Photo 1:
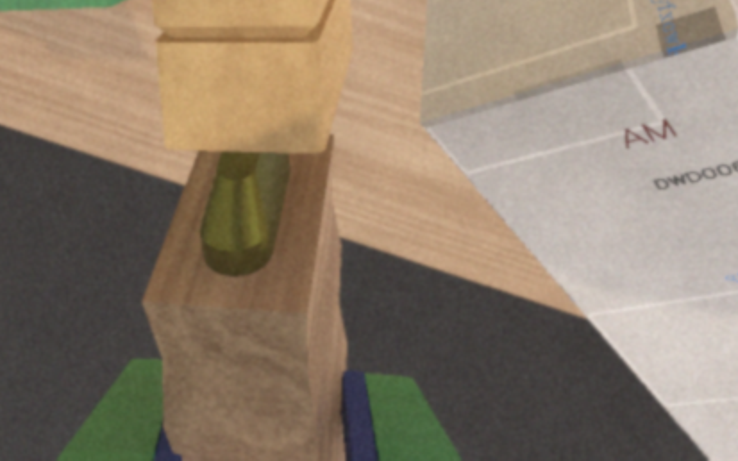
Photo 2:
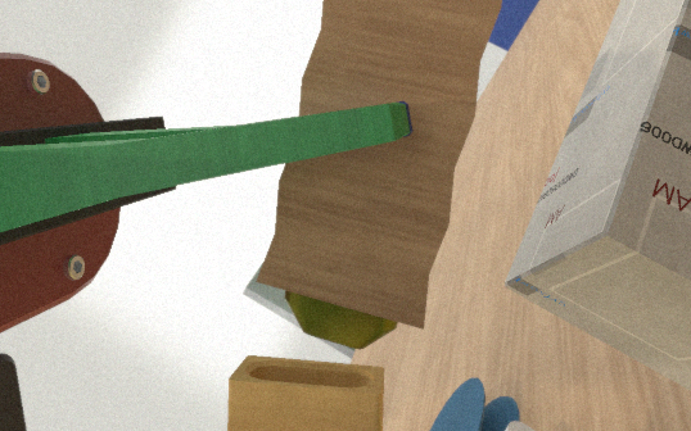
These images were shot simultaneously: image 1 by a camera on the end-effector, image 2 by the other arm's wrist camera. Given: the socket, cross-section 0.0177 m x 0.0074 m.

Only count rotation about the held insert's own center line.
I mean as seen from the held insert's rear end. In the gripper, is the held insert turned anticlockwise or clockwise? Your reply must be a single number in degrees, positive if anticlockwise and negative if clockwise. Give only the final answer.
7
